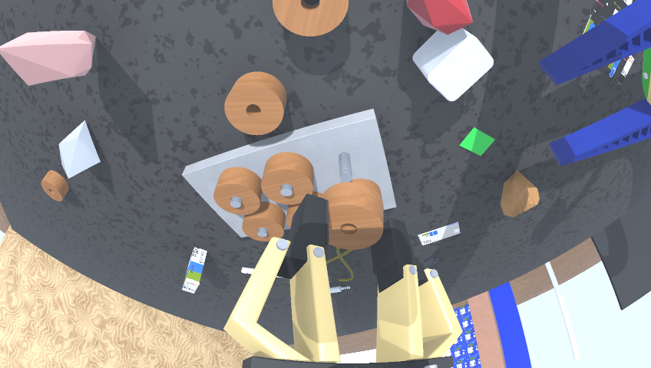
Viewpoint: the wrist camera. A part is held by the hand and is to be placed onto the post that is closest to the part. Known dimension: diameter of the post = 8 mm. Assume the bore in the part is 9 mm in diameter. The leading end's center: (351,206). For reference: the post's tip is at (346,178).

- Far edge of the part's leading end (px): (352,227)
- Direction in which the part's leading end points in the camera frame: [0.15, -0.64, 0.76]
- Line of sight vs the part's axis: 45 deg
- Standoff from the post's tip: 25.1 mm
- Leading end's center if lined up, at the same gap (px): (348,209)
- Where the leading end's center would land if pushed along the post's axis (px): (348,175)
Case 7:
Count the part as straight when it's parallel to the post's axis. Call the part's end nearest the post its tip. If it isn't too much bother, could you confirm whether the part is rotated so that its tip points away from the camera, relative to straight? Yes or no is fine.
Yes
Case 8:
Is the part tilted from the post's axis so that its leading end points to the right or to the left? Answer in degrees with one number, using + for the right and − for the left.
8
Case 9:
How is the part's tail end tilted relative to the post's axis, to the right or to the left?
Left
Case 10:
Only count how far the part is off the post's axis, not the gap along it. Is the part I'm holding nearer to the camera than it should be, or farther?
It's nearer than it should be.
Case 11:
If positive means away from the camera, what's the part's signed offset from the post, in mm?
-2.9 mm
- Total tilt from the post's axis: 11 deg
